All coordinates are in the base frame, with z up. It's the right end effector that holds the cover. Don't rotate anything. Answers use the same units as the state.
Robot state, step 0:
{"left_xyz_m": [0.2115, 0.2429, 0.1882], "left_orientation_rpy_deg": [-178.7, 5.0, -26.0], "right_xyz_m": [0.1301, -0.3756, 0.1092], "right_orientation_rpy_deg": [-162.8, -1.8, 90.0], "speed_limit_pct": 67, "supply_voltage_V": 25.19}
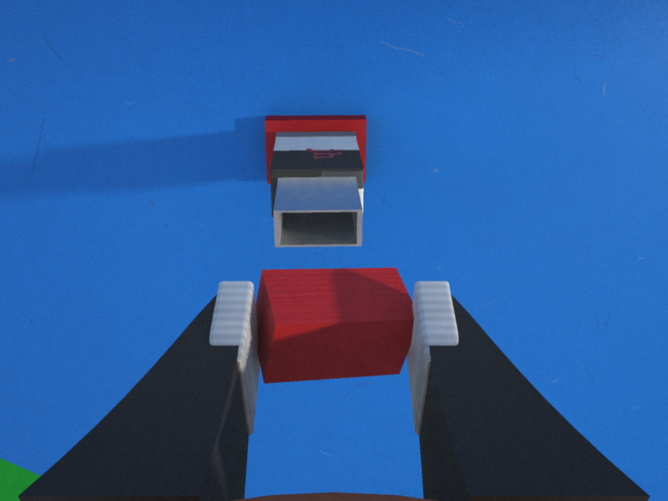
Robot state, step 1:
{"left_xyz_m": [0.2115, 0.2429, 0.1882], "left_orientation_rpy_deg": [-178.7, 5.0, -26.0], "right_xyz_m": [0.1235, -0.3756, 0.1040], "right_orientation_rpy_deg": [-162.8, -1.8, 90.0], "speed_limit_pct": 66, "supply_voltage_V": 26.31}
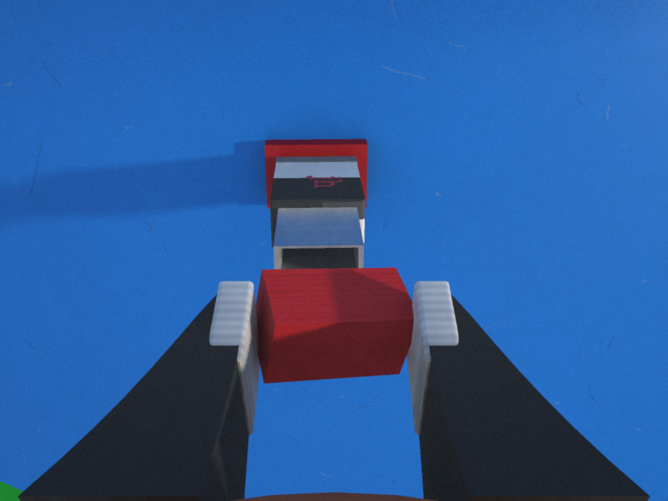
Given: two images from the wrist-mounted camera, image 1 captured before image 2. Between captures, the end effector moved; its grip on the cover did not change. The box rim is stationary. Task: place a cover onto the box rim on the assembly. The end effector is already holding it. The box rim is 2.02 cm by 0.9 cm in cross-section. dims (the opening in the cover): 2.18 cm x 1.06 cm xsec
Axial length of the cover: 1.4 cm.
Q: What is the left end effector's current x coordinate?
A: 0.2115 m

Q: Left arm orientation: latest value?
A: [-178.7, 5.0, -26.0]

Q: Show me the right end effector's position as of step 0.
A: [0.1301, -0.3756, 0.1092]

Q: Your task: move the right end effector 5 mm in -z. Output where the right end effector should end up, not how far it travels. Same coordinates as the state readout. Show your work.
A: Now at [0.1235, -0.3756, 0.1040]
Move by [0.0000, 0.0000, -0.0050]
x: 0.1235 + 0.0000 = 0.1235
y: -0.3756 + 0.0000 = -0.3756
z: 0.1040 - 0.0050 = 0.0990
Answer: [0.1235, -0.3756, 0.0990]
